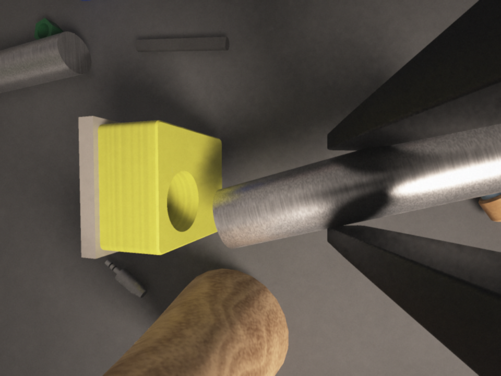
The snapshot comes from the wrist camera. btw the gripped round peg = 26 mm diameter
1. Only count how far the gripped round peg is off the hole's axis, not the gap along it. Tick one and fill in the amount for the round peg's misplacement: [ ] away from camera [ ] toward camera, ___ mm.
Away from camera, 5.7 mm

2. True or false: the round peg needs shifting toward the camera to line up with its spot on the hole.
True

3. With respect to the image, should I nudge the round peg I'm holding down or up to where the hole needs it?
up

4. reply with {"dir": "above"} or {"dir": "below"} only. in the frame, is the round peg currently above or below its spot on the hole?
{"dir": "below"}

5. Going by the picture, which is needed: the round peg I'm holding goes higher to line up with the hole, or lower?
higher

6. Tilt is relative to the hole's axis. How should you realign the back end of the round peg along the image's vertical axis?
Tilt it down

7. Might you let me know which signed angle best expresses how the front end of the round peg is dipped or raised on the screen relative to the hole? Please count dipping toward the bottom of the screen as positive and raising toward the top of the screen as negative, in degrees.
+14.9°

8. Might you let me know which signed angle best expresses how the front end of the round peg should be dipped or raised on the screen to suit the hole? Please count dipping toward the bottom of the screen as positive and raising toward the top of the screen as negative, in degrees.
-14.9°

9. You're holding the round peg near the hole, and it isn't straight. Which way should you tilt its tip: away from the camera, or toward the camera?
toward

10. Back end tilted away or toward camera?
toward
